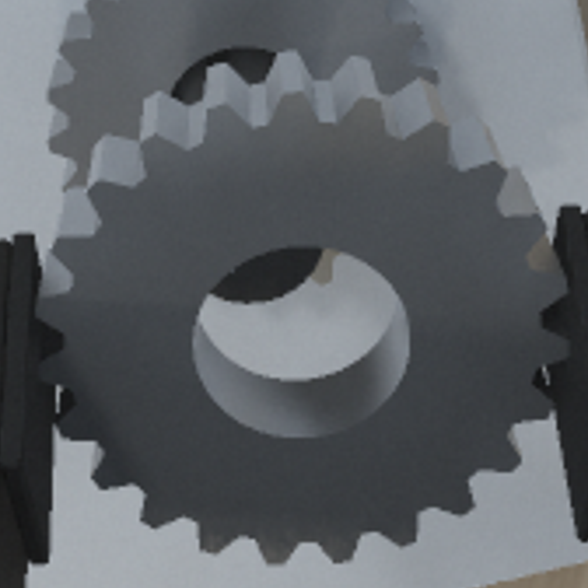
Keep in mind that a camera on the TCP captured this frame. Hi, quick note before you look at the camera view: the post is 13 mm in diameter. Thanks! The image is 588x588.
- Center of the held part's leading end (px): (296, 291)
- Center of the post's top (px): (249, 235)
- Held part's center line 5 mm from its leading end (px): (299, 320)
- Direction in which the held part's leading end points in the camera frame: [0.01, -0.41, 0.91]
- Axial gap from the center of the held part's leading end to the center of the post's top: 11.0 mm
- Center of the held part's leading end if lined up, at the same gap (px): (252, 293)
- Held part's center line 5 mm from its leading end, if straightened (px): (299, 320)
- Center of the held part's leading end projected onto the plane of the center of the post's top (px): (290, 233)

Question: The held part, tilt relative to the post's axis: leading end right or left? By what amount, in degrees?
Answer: 0°
